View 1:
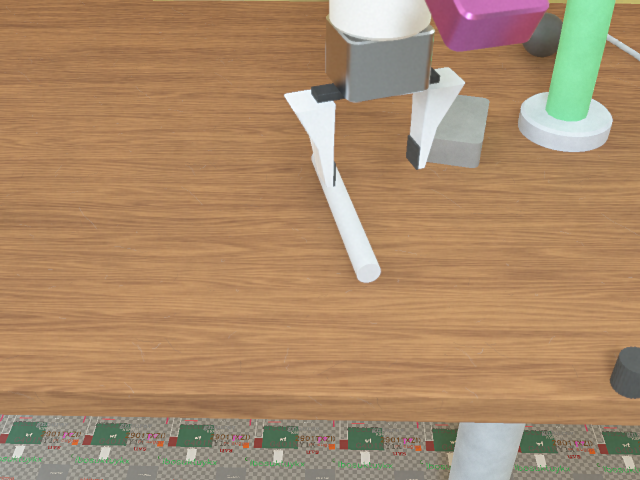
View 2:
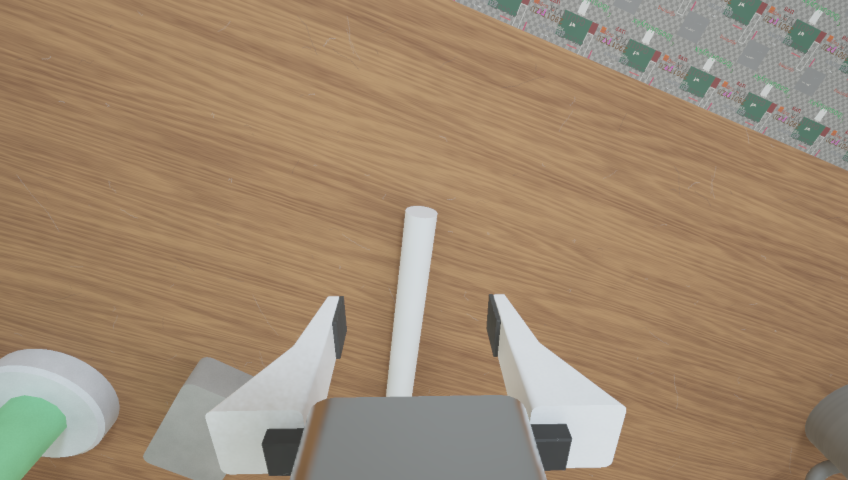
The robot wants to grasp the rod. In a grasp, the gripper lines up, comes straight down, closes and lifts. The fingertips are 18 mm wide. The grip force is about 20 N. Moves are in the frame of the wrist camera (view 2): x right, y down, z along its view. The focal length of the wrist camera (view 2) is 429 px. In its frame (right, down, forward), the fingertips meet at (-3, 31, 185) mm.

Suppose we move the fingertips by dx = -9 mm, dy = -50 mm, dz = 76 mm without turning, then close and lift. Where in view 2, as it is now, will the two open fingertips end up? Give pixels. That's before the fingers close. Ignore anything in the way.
(353, 208) and (453, 207)

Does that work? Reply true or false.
true
